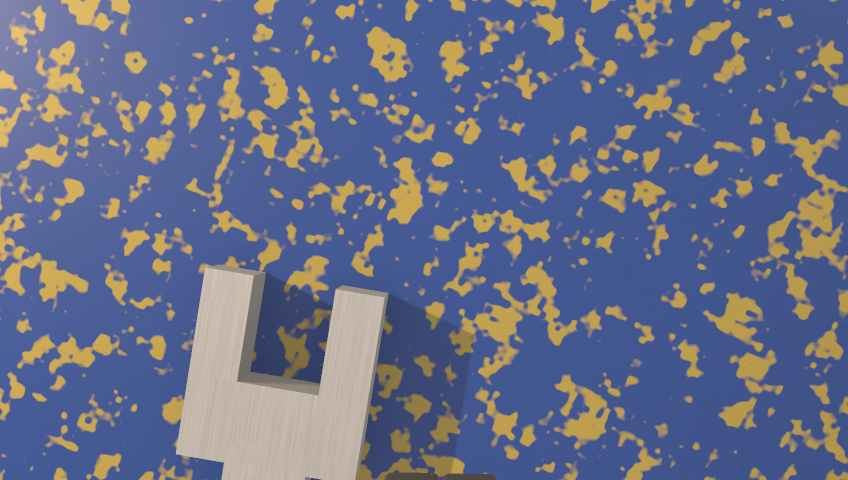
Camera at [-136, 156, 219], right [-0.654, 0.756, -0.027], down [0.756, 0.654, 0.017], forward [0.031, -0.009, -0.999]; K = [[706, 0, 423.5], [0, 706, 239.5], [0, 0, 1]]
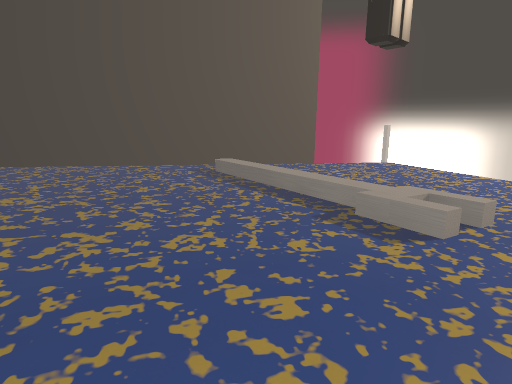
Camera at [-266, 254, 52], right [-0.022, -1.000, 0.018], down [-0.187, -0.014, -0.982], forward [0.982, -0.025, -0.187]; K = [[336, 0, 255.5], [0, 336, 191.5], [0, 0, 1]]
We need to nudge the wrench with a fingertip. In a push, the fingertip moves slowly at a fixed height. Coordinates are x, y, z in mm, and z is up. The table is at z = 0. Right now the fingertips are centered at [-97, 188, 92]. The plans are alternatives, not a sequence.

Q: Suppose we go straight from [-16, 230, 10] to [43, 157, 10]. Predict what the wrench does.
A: It slides, and turns counterclockwise by about 25° (seen from above).

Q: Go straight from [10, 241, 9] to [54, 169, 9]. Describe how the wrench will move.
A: It slides, and turns clockwise by about 25° (seen from above).

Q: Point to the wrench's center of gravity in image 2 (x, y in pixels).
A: [307, 182]

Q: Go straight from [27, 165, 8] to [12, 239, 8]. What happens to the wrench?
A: It slides along with almost no turn.

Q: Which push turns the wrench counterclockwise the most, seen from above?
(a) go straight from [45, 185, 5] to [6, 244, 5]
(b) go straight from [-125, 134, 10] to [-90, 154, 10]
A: (a)

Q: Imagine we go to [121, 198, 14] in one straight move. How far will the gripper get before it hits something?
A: All the way
